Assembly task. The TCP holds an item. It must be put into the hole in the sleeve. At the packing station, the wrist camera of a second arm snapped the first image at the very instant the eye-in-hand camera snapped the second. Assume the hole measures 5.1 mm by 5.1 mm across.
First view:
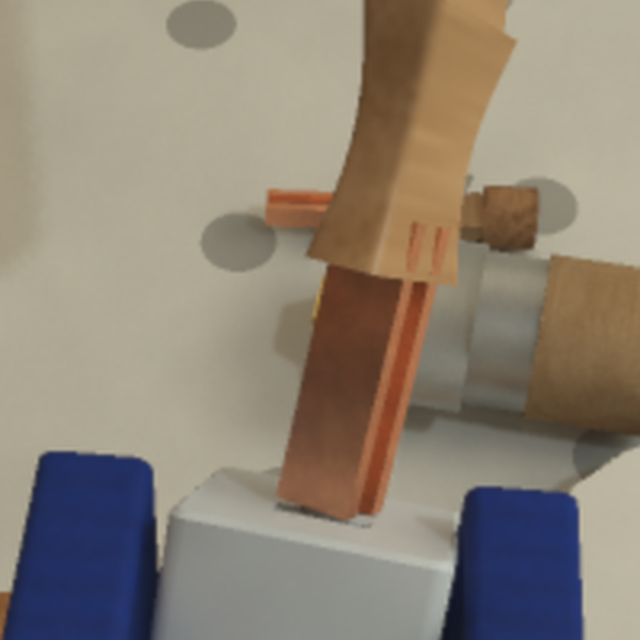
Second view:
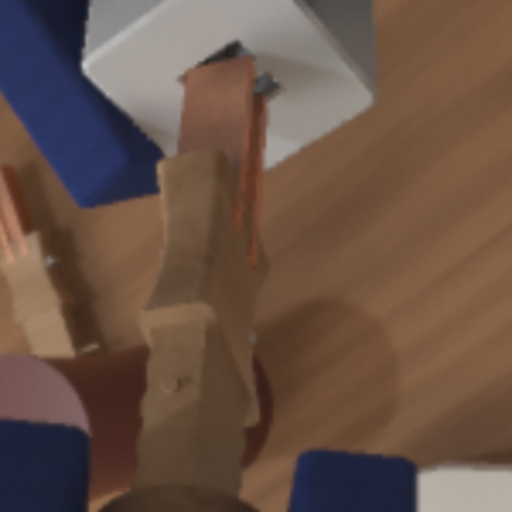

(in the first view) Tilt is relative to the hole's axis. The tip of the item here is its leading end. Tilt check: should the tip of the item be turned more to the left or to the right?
right

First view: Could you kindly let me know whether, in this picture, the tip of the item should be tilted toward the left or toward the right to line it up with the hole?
The tip should be tilted toward the right.
